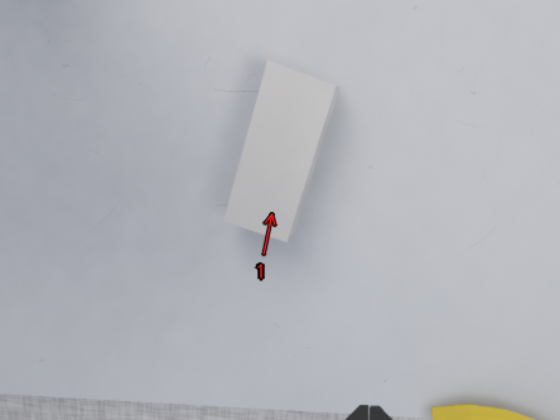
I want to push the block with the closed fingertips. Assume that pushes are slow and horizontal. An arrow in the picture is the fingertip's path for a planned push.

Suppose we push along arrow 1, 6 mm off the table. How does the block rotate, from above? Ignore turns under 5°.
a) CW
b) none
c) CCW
b
